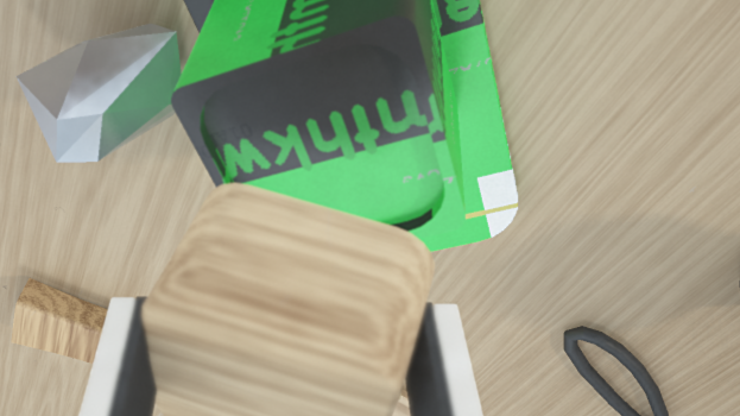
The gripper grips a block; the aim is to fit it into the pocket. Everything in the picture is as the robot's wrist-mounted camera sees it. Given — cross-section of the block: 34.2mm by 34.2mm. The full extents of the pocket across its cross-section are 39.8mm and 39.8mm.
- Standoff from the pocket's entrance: 33 mm
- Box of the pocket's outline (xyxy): [181, 28, 454, 262]
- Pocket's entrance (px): [324, 163]

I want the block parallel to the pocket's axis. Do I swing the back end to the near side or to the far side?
Near side

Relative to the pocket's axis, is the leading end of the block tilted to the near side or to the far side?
Near side

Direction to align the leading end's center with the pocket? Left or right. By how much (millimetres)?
Left, 1 mm

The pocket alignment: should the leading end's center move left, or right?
Left
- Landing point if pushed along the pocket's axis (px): [328, 162]

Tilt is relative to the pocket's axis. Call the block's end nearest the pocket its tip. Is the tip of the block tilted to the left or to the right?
The tip is tilted to the right.

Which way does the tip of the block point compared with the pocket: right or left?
Right

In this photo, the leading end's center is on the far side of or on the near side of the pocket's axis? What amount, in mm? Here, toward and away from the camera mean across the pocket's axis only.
0 mm

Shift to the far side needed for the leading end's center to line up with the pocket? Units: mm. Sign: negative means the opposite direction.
0
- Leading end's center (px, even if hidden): [310, 284]
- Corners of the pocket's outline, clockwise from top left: [181, 99], [401, 28], [454, 221], [267, 262]

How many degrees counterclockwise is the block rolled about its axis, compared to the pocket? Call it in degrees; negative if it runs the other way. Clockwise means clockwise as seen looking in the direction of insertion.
-27

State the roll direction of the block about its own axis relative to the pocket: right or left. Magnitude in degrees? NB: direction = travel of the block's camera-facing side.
Right, 27°
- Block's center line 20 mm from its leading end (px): [267, 387]
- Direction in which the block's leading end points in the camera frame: [0.32, -0.75, 0.57]

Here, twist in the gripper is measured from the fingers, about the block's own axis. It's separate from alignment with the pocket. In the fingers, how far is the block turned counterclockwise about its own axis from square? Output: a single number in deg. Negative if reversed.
-3
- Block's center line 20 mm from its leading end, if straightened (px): [296, 385]
